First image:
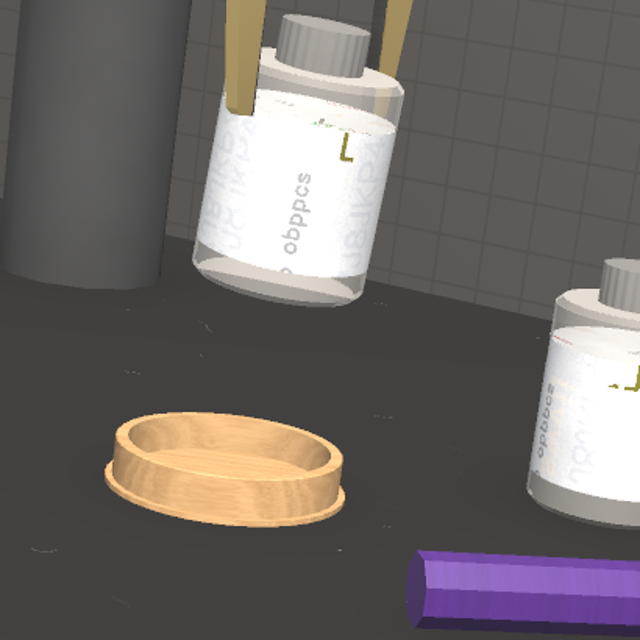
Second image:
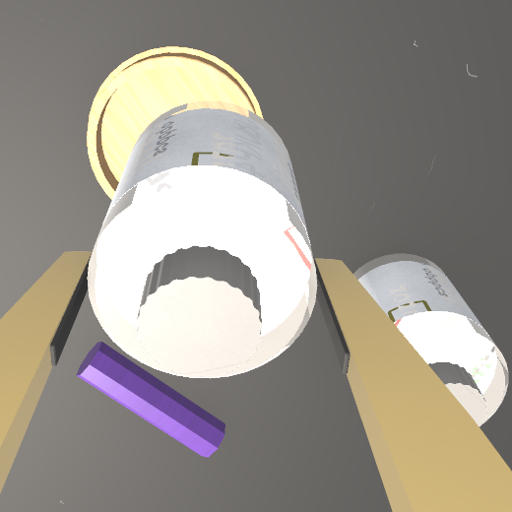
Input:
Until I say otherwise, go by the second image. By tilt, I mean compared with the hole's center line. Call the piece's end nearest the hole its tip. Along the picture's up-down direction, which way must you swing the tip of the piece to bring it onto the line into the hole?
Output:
Downward

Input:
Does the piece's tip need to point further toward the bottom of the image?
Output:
Yes

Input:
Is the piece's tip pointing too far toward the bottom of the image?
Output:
No

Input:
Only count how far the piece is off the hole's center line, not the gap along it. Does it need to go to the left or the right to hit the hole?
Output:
left

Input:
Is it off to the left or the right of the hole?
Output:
right

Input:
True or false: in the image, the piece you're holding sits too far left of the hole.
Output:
False

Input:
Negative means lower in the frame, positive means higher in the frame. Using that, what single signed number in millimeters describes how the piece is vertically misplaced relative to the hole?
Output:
+2.3 mm

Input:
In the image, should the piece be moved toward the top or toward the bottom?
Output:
Bottom
